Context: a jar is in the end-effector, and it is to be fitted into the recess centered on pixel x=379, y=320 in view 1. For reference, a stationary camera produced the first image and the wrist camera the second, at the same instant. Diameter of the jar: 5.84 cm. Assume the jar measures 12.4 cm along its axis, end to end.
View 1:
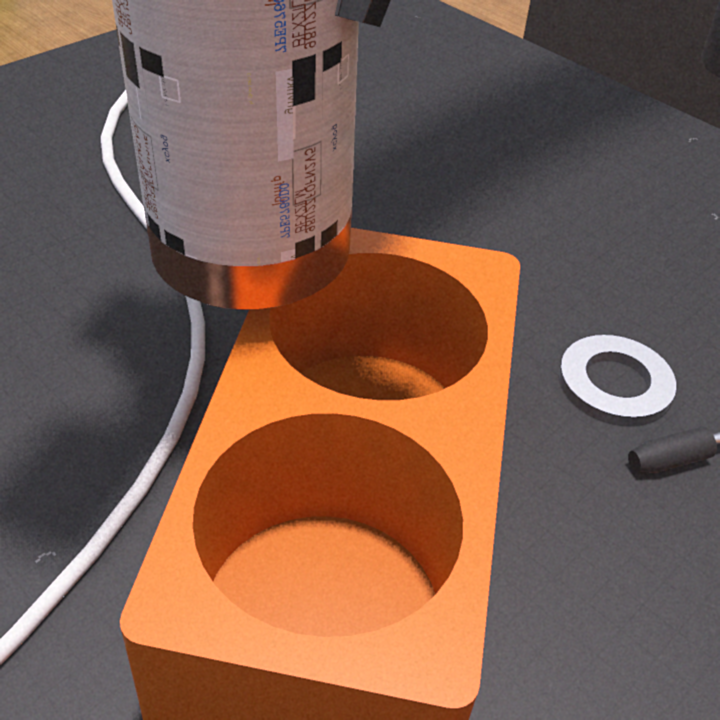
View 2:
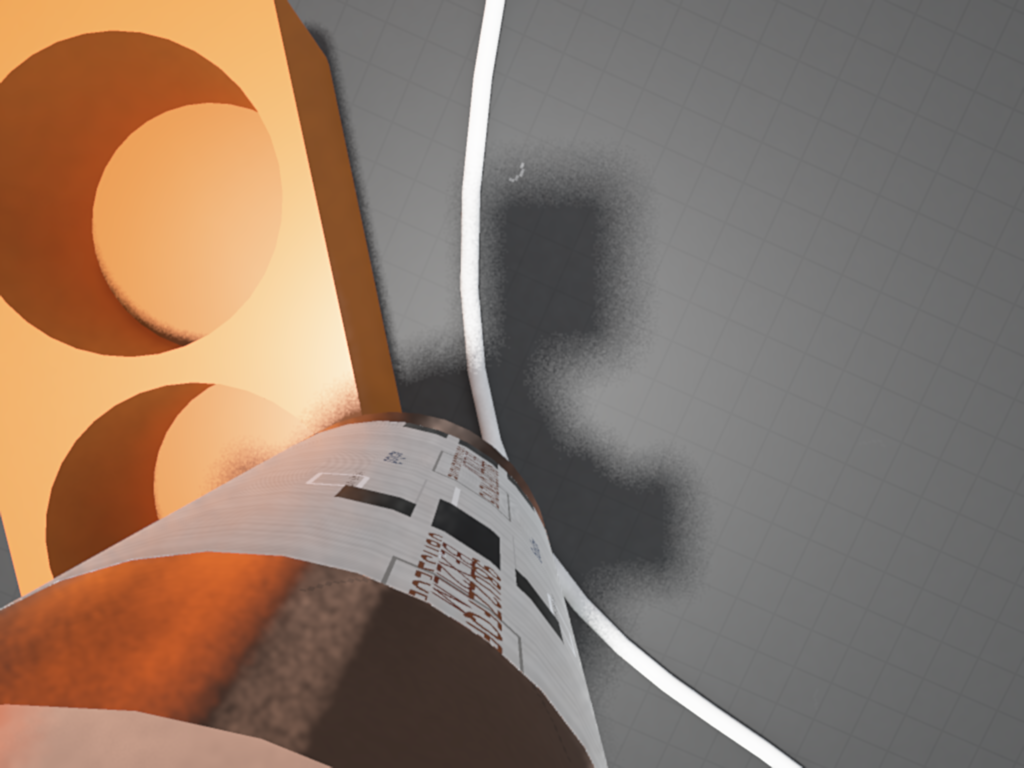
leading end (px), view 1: [251, 249]
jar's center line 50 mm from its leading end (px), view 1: [242, 94]
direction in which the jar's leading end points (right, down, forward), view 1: [-0.04, 0.72, 0.69]
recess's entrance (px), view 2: [200, 537]
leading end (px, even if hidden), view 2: [397, 561]
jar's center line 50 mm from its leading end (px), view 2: [344, 686]
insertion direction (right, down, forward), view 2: [0.00, -0.07, 1.00]
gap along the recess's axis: 10.3 mm
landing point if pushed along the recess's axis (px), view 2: [405, 546]
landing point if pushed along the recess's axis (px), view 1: [252, 276]
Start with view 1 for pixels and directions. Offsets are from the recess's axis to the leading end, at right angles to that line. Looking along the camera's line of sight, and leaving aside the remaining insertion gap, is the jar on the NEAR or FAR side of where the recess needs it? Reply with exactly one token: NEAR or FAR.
FAR
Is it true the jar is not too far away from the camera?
No
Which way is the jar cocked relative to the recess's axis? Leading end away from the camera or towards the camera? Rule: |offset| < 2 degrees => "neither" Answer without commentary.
neither
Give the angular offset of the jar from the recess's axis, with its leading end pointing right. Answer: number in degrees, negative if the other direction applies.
+1
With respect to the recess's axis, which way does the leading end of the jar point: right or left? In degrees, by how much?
right, 1 degree
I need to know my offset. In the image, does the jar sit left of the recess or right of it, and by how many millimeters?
Left of it, 38.2 mm
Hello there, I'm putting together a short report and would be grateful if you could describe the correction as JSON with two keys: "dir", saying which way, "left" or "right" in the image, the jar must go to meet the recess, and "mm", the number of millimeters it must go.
{"dir": "right", "mm": 38.2}
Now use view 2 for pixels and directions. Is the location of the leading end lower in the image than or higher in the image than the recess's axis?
lower
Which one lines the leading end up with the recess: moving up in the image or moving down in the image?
up
